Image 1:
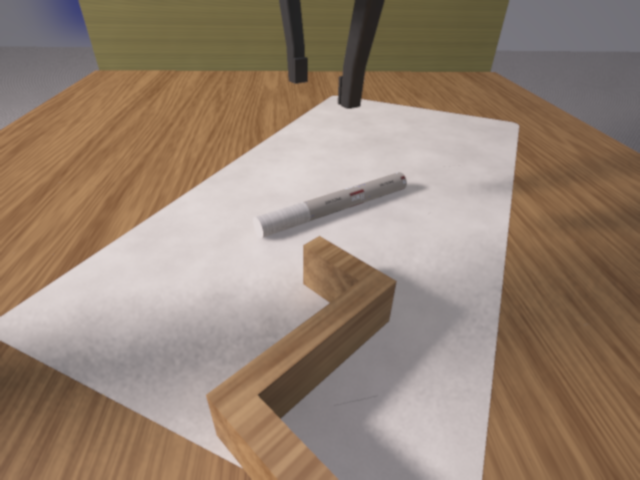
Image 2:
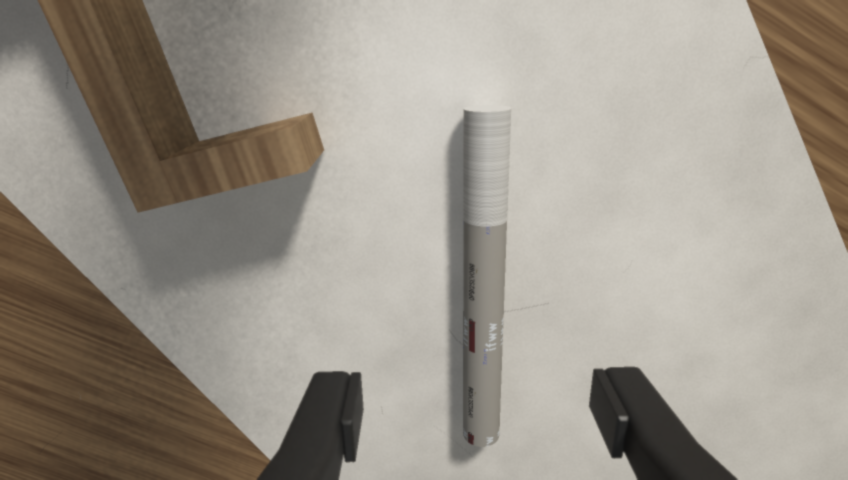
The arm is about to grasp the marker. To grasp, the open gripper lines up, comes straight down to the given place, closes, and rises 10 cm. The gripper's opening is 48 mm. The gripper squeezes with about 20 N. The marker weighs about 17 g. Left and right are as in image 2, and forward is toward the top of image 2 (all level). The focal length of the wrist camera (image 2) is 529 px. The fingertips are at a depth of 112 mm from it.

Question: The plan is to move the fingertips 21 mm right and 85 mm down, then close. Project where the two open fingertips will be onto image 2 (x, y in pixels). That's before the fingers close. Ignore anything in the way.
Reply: [447, 240] and [580, 238]

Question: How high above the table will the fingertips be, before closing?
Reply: 16 mm

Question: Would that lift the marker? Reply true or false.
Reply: false

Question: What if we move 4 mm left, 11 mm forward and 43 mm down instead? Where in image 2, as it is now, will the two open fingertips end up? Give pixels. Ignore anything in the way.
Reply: [361, 258] and [534, 255]

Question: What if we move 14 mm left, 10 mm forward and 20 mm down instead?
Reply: [312, 302] and [513, 299]

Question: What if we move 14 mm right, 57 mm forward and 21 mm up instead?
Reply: [433, 142] and [789, 136]

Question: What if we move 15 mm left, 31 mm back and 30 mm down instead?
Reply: [325, 413] and [494, 410]

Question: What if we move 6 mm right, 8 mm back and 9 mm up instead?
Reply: [390, 451] and [629, 447]

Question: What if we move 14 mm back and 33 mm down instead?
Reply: [377, 357] and [549, 354]
